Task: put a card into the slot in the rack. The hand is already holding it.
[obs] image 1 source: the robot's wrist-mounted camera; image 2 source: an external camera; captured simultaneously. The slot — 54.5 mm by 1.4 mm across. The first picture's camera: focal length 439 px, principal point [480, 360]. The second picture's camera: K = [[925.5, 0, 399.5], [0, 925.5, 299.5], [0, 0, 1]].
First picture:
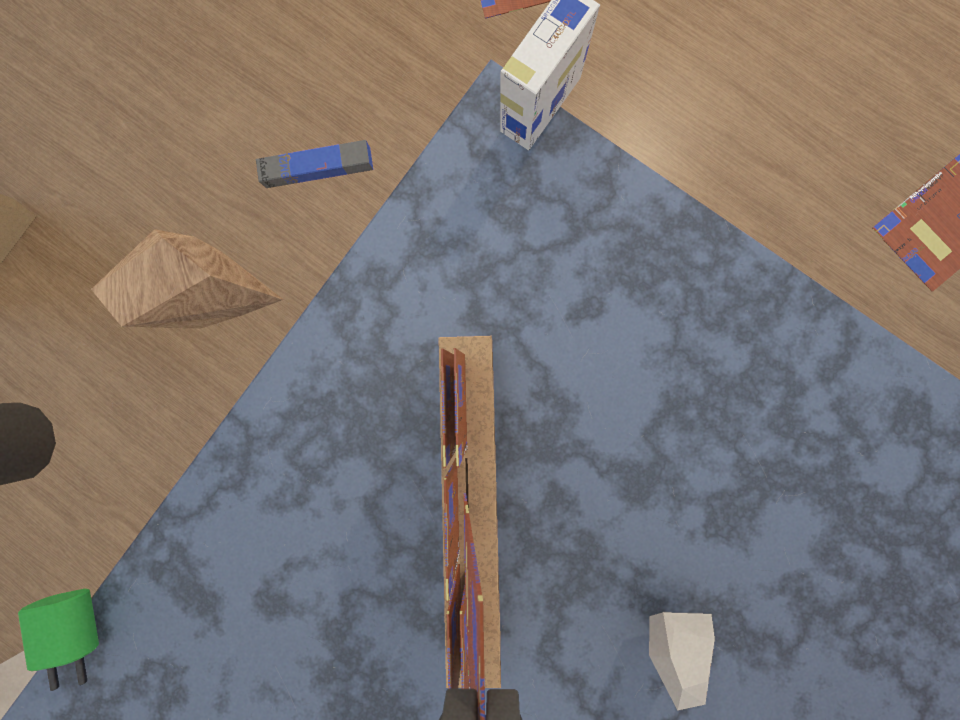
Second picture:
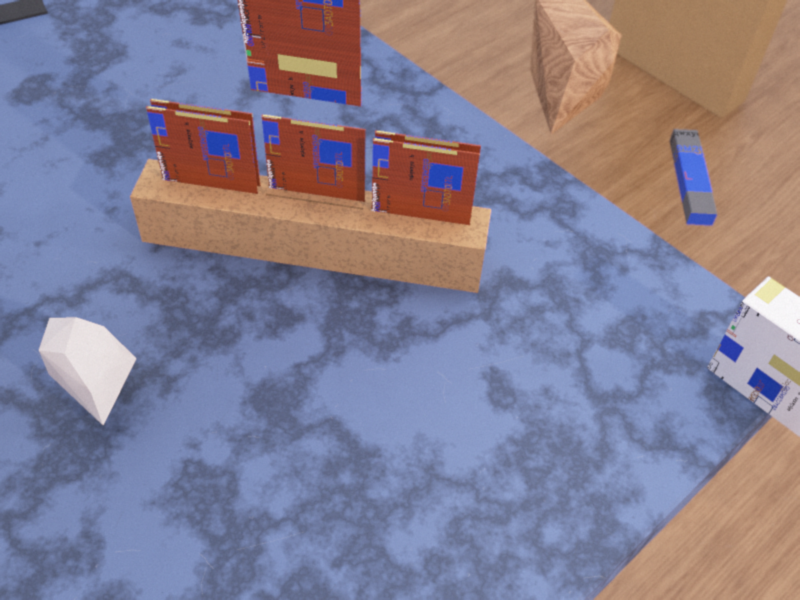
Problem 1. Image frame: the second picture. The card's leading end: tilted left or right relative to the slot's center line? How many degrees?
1° right
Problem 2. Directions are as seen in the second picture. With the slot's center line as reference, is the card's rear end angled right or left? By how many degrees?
1° left
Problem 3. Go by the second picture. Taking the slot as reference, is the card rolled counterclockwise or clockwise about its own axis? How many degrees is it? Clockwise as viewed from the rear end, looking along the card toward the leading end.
0°
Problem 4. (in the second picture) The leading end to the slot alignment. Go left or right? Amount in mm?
1.4 mm right
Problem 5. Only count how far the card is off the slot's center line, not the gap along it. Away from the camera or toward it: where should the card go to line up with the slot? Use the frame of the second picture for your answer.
Away from it
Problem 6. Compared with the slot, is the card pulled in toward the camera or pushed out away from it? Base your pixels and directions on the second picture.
Pulled in
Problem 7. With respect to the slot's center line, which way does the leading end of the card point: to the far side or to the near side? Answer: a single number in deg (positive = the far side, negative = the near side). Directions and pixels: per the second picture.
7
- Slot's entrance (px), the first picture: [467, 506]
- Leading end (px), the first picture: [465, 563]
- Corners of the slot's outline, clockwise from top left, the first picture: [465, 459], [467, 459], [469, 554], [467, 554]
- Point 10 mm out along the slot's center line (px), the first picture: [466, 512]
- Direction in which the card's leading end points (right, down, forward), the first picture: [-0.07, 0.05, 1.00]
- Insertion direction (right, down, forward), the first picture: [0.04, 0.04, 1.00]
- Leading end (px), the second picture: [306, 97]
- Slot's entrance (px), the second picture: [314, 201]
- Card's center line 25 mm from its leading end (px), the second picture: [302, 59]
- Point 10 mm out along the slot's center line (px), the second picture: [313, 188]
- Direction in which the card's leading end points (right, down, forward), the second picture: [-0.03, 0.52, 0.85]
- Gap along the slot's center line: 75.8 mm
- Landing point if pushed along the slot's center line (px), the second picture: [312, 207]
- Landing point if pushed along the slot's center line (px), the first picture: [476, 506]
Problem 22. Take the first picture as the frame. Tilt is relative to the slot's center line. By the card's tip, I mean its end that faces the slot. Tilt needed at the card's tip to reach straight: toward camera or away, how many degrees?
Toward, 2°
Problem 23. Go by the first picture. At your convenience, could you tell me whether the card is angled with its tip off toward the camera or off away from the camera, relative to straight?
Away
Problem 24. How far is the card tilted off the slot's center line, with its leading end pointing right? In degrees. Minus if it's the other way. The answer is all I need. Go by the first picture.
-6
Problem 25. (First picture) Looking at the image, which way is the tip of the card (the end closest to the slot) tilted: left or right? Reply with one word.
left
